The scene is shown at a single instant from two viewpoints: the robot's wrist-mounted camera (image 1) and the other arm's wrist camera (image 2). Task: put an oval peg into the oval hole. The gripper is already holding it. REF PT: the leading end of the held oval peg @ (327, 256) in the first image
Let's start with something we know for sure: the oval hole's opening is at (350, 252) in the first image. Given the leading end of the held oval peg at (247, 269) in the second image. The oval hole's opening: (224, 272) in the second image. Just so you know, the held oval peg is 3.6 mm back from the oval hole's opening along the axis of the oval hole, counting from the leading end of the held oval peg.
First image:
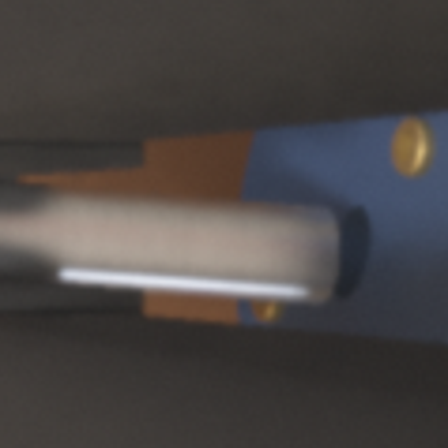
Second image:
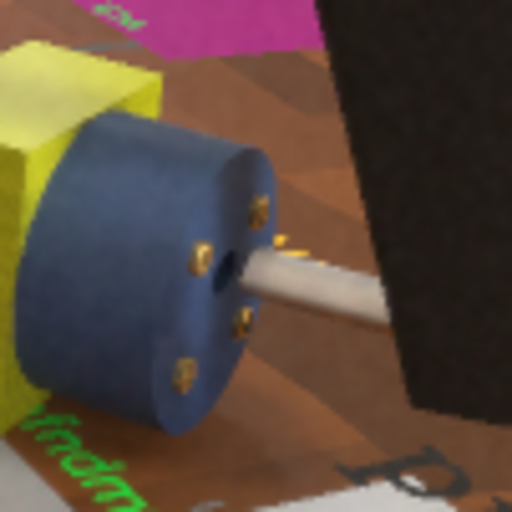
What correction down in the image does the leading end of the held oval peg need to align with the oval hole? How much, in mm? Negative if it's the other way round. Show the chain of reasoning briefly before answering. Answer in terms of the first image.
Tip at (327, 256), oval hole at (350, 252)
Gap along the axis ≈ 3.6 mm
Pushed straight in, it lands at (358, 259)
Its miss has a component of 6.4 px down in the image
Scale that way ≈ 10.78 px/mm
Offset = 6.4 / 10.78 = 0.6 mm
So: -0.6
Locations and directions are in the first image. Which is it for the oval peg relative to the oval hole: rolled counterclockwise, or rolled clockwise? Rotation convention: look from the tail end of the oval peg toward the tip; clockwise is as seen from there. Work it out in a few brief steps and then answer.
Across its tip, its midline runs from (324, 296) to (329, 215)
Matched to the oval hole, that would run from (318, 293) to (336, 218)
So it's rolled about 20° counterclockwise
So: Counterclockwise
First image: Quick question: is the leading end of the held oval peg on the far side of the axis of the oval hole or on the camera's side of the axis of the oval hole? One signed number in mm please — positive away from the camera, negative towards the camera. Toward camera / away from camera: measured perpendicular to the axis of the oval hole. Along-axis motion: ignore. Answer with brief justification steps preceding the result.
The first image: tip at (327, 256), oval hole at (350, 252)
The second image: tip at (247, 269), oval hole at (224, 272)
Let g be the gap along the axis, d the offset away from the first image's camera, and s the offset downward in the first image
s ≈ 0.6 mm
In the first image it looks 2.2 mm out along the axis: 0.84 g + 0.53 d = 2.2
In the second image it looks -1.5 mm across the axis (down is positive): 0.74 d - 0.67 s = -1.5
Solving: g = 3.6 mm, d = -1.5 mm
So: -1.5
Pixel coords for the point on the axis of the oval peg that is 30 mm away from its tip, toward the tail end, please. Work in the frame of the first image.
(39, 234)
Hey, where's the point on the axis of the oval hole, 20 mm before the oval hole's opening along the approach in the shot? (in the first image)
(169, 231)
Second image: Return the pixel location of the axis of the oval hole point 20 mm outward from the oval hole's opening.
(349, 311)
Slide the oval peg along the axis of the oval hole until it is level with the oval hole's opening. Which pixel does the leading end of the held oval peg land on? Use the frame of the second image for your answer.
(225, 262)
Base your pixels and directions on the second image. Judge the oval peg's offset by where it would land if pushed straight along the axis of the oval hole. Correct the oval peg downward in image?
Yes
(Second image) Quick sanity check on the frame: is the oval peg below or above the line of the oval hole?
Above
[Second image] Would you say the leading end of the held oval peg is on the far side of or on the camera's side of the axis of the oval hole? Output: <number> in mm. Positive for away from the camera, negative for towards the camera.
-0.6
